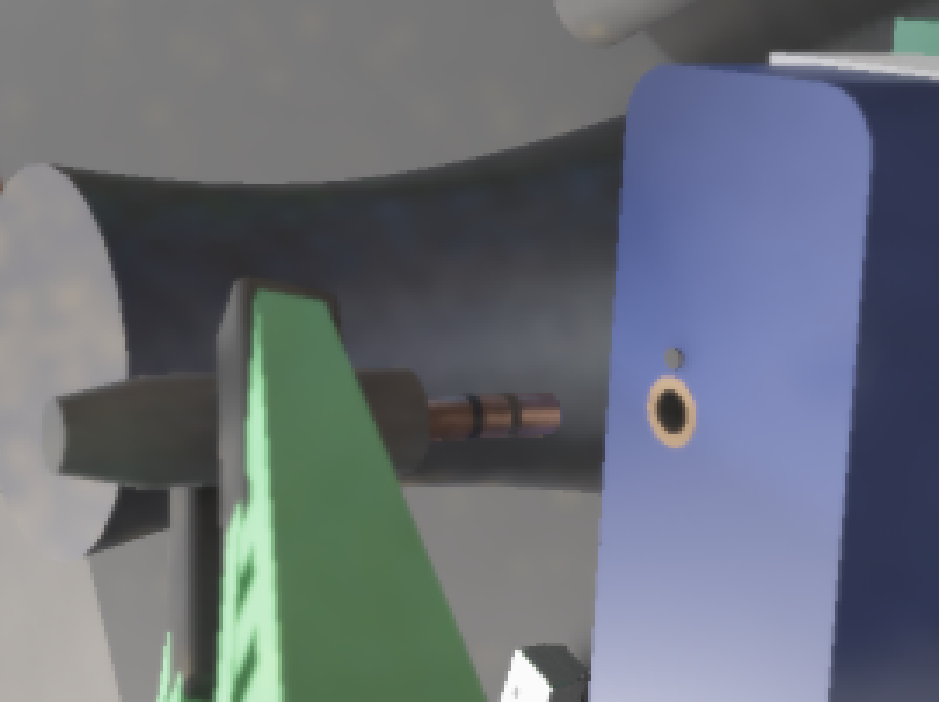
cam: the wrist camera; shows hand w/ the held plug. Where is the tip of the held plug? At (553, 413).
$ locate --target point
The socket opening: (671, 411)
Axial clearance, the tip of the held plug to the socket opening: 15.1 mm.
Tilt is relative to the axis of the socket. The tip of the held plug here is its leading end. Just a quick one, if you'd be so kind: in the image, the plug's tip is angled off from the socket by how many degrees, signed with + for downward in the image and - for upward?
+4°

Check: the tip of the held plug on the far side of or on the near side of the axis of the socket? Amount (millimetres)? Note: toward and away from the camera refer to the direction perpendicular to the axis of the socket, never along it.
near side, 3.0 mm

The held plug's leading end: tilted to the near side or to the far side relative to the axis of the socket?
near side

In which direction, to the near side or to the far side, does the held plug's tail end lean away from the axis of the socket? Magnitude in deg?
far side, 4°

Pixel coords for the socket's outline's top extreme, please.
(668, 388)

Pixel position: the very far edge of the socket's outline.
(656, 413)

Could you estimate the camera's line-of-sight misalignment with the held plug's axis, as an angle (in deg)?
57°

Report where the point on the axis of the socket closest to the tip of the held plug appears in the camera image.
(534, 430)

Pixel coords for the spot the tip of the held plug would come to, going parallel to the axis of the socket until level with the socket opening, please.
(692, 395)

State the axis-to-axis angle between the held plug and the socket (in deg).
5°

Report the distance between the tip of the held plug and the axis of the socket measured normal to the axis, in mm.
3.2 mm
